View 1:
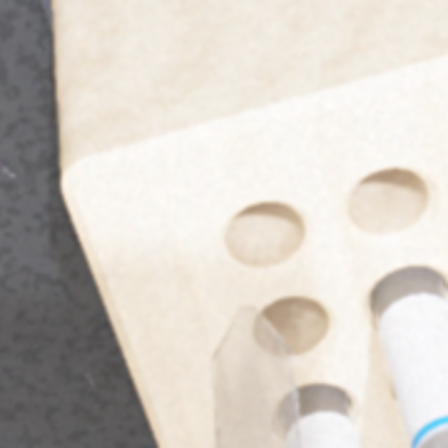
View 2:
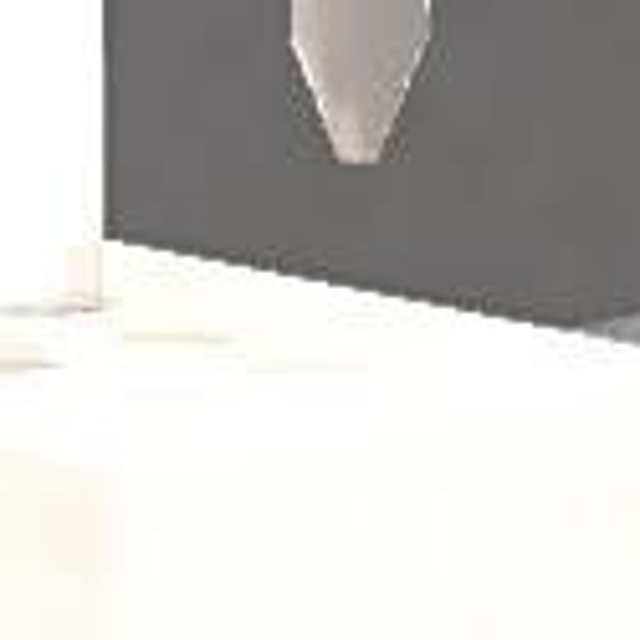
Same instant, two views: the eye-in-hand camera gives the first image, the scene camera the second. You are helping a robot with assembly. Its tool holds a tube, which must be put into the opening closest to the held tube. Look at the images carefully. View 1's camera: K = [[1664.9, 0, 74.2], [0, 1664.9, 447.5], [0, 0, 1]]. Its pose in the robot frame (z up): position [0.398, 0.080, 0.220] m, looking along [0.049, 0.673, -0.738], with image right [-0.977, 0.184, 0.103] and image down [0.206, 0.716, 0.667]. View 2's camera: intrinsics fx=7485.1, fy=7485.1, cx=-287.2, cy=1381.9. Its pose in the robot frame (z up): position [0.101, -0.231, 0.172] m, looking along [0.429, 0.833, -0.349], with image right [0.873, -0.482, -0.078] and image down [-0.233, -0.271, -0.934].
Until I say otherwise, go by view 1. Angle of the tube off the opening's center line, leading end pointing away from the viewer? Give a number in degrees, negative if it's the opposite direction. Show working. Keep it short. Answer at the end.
Leading end at (247,311)
20 mm back along its center line: (258,438)
If it were straight, that would be at (268,425)
The difference has a component of 11.3 px away from the viewer
At about 6.58 px/mm, that's 11.3 / 6.58 = 1.7 mm
Its back end leans asin(1.7 / 20) = 5° that way, so its leading end points toward the viewer
Answer: -5

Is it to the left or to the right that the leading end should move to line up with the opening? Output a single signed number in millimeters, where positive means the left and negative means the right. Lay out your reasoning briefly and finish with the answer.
Leading end at (247,311), opening at (266,240)
Gap along the axis ≈ 13.7 mm
Pushed straight in, it lands at (235,242)
Its miss has a component of 30.6 px to the left
Scale that way ≈ 8.1 px/mm
Offset = 30.6 / 8.1 = 3.8 mm
Answer: -3.8

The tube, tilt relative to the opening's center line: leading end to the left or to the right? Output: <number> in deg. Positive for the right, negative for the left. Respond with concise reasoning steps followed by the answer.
Leading end at (247,311)
20 mm back along its center line: (258,438)
If it were straight, that would be at (268,425)
The difference has a component of 12.5 px to the left
At about 9.13 px/mm, that's 12.5 / 9.13 = 1.4 mm
Its back end leans asin(1.4 / 20) = 4° that way, so its leading end points to the right
Answer: 4

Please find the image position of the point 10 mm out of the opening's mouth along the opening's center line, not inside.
(276,289)

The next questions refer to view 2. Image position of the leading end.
(358,161)

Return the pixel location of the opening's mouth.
(308,360)

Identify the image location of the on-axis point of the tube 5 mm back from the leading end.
(359,88)

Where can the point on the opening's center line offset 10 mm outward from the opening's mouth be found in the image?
(309,218)

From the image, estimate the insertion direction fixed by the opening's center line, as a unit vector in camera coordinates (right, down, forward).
[0.02, 0.95, 0.31]

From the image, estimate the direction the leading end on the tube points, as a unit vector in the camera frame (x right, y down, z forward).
[0.01, 0.98, 0.21]

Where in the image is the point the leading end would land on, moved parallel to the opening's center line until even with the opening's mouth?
(357,356)

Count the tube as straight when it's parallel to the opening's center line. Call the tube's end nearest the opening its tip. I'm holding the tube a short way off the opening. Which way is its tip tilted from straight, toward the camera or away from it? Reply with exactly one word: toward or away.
toward

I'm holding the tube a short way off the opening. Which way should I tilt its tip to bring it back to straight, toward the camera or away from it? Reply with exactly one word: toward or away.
away

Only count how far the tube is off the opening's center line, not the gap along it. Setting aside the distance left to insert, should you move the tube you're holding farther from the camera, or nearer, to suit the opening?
Nearer

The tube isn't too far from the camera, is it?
Yes, it is.
